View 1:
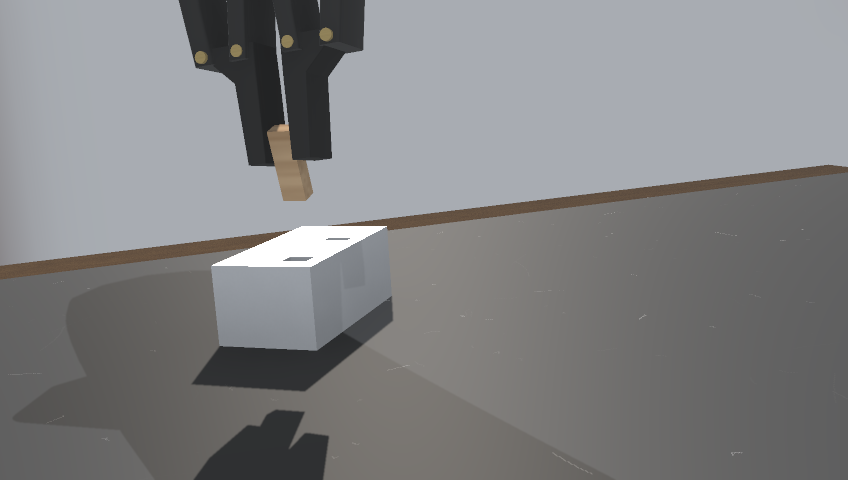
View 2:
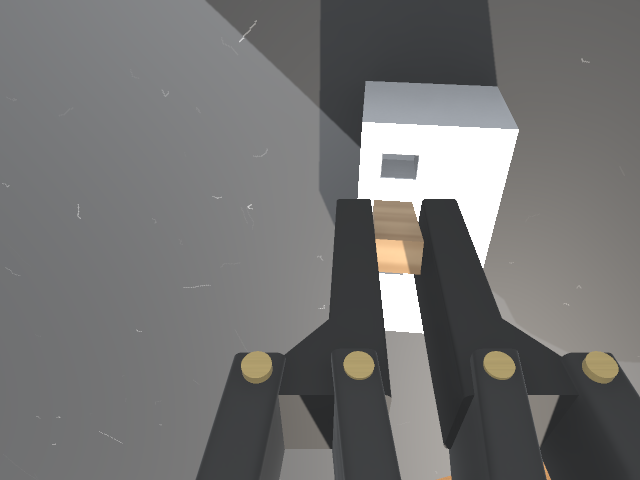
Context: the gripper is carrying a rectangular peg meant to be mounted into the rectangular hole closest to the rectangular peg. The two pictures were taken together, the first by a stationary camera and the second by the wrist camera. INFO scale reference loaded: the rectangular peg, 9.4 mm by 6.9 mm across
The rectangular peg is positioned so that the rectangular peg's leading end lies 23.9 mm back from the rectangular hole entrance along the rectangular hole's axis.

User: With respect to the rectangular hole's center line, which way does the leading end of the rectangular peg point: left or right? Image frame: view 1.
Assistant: right

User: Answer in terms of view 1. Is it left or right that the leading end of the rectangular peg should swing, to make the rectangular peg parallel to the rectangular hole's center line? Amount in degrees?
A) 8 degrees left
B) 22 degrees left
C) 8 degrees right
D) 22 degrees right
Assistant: A

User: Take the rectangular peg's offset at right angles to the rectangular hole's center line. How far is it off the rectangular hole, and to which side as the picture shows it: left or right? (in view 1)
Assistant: 2 mm to the right

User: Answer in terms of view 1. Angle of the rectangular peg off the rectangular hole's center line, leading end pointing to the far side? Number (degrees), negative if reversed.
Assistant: 14

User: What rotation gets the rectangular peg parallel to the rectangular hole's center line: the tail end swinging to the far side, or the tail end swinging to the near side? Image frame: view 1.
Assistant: far side

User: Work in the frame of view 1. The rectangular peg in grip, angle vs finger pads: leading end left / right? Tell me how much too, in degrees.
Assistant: left, 5 degrees
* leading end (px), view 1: x=298, y=196
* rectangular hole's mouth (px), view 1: x=297, y=259
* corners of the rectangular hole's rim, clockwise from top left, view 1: x=281, y=261, x=290, y=256, x=313, y=257, x=305, y=261
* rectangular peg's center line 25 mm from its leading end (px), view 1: x=283, y=135
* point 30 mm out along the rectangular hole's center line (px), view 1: x=290, y=181
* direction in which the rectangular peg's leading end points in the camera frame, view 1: [0.15, 0.88, 0.44]
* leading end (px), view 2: x=391, y=214
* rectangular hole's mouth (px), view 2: x=399, y=166
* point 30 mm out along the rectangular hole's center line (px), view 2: x=402, y=227
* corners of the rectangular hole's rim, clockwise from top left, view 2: x=382, y=153, x=418, y=155, x=415, y=179, x=380, y=177
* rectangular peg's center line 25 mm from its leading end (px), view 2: x=397, y=251
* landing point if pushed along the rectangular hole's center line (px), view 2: x=390, y=167
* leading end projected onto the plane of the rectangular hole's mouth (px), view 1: x=303, y=258

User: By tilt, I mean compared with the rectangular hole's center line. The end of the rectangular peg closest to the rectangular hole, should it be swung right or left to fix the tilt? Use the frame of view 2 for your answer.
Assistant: It should be swung right.

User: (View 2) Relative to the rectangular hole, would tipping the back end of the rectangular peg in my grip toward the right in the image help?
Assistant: No

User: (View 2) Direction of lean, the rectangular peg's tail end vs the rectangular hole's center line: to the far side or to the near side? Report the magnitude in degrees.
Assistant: near side, 16 degrees
